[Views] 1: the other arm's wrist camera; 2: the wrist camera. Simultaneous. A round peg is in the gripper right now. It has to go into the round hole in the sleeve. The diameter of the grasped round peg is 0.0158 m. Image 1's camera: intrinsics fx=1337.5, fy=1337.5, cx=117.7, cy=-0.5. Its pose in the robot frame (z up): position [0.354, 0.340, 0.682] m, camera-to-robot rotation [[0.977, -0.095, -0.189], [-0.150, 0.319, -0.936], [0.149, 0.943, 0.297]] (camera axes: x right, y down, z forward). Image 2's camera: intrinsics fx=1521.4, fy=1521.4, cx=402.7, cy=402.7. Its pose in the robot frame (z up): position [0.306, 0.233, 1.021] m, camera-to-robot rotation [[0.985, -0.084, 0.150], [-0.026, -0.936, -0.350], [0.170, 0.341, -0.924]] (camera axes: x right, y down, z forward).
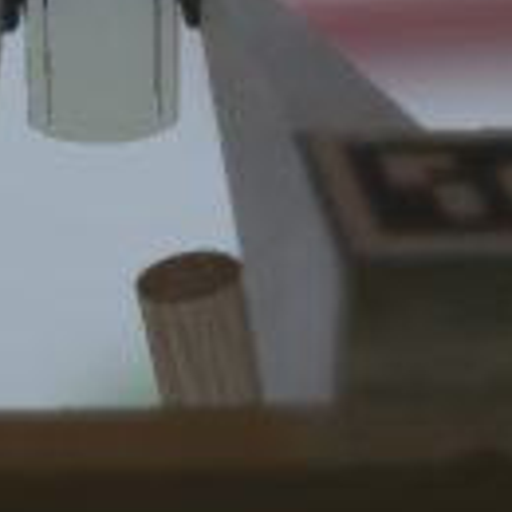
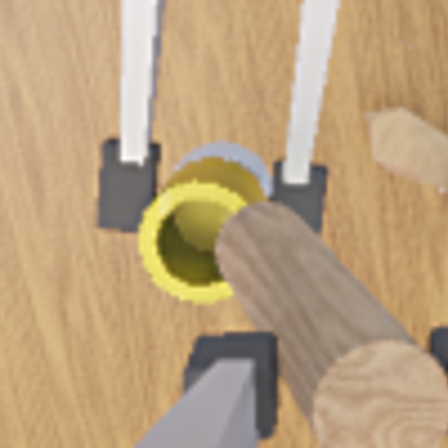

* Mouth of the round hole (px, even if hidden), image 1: [103, 115]
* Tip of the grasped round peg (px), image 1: [188, 276]
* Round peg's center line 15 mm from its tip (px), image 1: [207, 367]
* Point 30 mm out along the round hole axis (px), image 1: [106, 304]
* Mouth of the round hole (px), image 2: [200, 243]
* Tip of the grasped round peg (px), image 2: [264, 249]
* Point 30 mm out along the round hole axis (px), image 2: [184, 280]
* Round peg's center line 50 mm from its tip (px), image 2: [320, 325]
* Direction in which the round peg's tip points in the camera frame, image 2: [-0.23, -0.29, 0.93]
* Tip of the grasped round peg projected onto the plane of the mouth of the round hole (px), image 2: [270, 223]
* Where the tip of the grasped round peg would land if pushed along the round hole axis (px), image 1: [188, 127]
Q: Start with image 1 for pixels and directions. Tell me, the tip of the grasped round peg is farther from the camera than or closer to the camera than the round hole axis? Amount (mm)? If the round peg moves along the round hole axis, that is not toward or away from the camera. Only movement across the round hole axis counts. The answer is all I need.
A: Closer, 4.7 mm
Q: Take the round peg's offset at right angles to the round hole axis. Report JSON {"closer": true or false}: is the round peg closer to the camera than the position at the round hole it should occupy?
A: {"closer": true}
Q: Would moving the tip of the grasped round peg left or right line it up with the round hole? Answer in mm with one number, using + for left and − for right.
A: 12.0
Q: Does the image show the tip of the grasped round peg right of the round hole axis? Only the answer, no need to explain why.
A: Yes
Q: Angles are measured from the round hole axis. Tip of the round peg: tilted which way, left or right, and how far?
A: 11.2° to the left
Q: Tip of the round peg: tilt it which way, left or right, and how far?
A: 11.2° to the right
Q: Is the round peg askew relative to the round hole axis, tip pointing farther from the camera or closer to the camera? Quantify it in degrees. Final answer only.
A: Farther, 1.0°
